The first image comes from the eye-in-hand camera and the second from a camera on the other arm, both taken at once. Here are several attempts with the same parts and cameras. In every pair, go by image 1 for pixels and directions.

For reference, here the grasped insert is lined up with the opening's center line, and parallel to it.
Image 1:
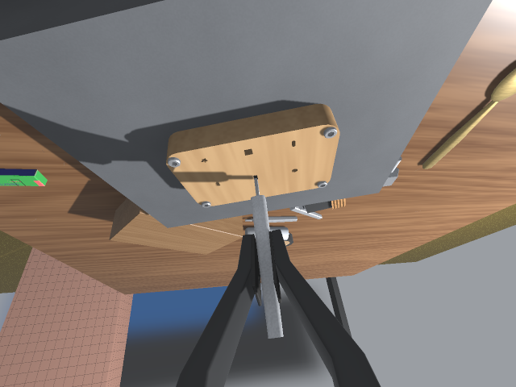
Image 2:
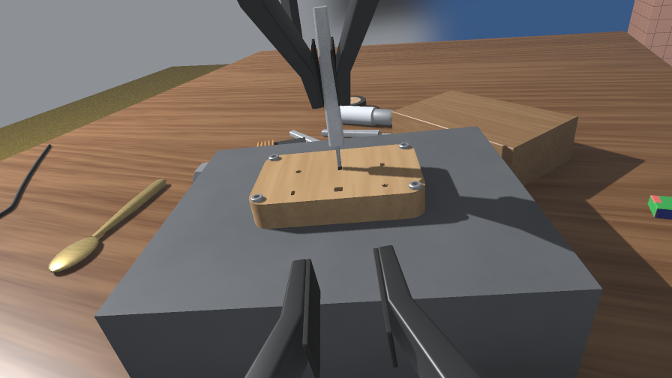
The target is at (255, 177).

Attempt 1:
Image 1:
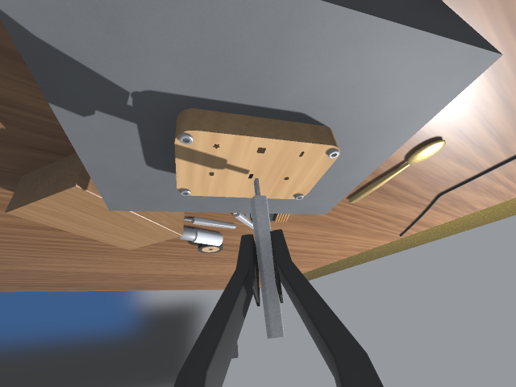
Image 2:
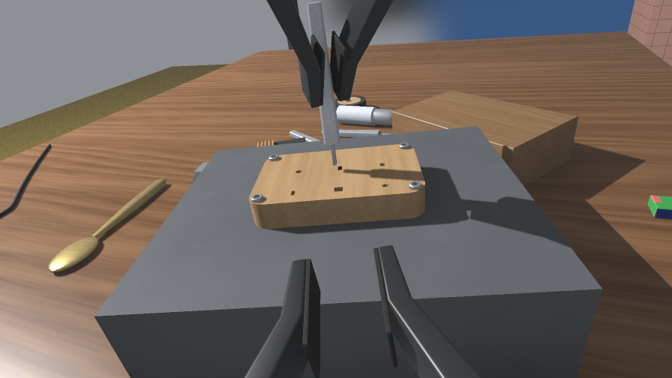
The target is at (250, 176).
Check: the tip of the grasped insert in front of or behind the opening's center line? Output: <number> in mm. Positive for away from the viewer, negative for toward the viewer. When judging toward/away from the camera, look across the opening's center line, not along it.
-2
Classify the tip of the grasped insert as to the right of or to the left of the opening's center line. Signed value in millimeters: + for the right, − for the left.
+3
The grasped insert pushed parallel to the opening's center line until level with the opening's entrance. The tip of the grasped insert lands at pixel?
(255, 174)
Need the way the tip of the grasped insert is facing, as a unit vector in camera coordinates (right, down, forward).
[-0.11, -0.86, 0.50]

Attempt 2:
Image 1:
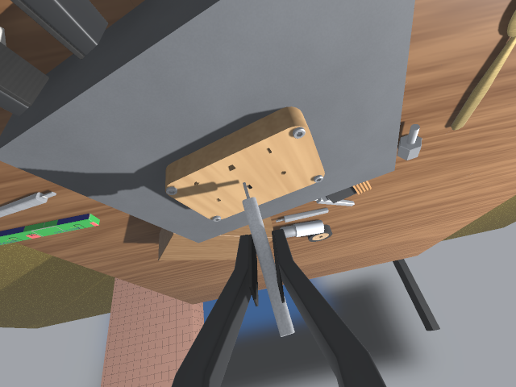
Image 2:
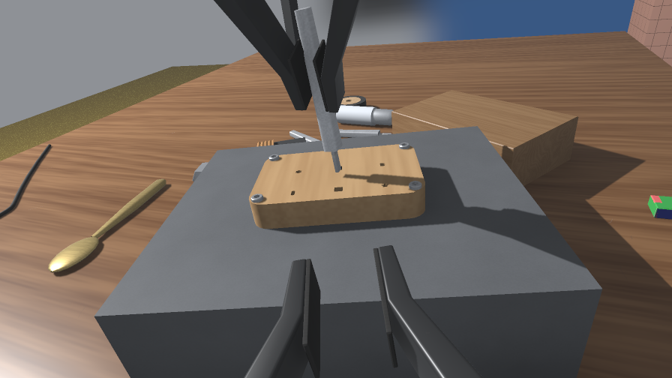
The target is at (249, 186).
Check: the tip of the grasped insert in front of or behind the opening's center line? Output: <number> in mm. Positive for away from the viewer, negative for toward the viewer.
-9
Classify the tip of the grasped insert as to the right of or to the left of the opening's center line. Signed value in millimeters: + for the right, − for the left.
-3
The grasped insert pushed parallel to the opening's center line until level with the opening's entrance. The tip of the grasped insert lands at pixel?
(243, 180)
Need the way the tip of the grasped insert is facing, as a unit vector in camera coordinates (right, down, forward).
[-0.26, -0.80, 0.54]
